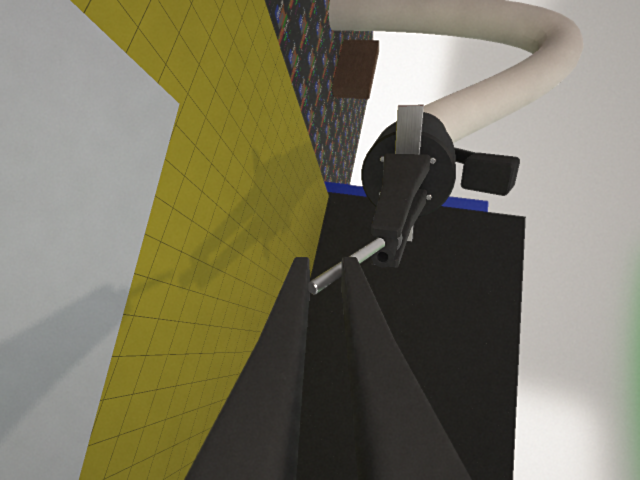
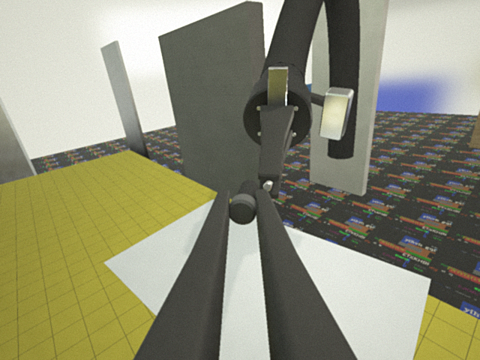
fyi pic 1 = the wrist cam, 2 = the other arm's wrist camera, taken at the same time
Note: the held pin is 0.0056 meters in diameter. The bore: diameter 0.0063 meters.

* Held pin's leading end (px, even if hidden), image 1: [380, 242]
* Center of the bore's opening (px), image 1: [382, 257]
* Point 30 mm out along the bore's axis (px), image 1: [372, 282]
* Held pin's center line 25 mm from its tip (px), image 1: [355, 259]
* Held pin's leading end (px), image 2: [267, 187]
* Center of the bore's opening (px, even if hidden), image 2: [249, 188]
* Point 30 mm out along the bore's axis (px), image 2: [254, 173]
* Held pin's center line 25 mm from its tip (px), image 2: [268, 184]
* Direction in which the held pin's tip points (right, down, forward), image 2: [-0.14, 0.03, -0.99]
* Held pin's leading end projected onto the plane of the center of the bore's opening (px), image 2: [266, 190]
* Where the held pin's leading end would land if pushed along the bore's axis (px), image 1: [382, 238]

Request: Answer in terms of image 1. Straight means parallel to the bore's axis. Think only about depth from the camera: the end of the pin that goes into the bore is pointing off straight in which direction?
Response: Toward the camera

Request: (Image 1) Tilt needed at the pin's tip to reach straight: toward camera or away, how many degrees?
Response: Away, 7°

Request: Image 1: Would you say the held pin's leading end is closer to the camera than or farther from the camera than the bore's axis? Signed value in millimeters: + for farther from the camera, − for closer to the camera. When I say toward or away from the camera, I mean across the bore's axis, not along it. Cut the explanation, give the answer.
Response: -10.5

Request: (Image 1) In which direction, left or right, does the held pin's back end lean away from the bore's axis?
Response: Left

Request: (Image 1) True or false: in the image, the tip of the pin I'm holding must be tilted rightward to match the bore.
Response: False
